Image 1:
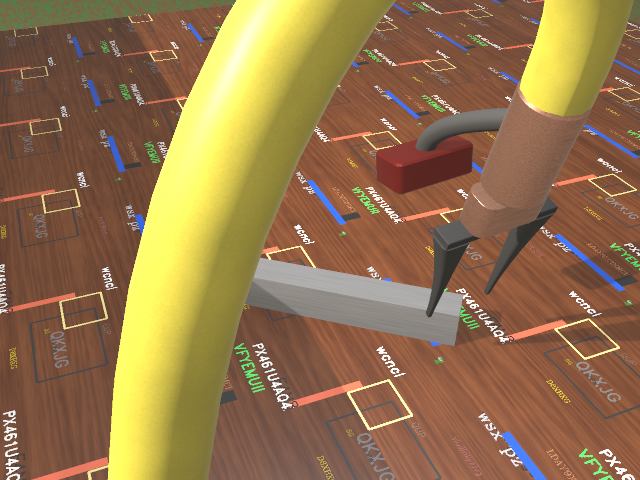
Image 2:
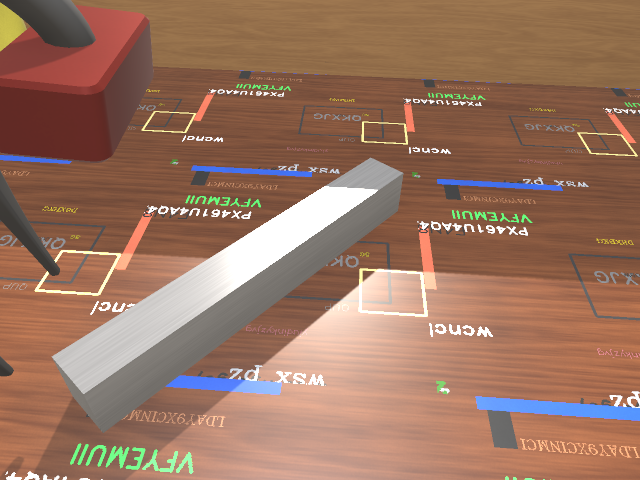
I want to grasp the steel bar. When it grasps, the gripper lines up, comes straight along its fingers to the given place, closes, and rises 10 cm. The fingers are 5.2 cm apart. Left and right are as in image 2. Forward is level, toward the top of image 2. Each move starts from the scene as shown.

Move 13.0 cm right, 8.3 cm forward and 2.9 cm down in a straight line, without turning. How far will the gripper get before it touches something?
About 9.9 cm

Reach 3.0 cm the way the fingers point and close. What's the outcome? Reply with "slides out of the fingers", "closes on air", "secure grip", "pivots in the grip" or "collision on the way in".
slides out of the fingers
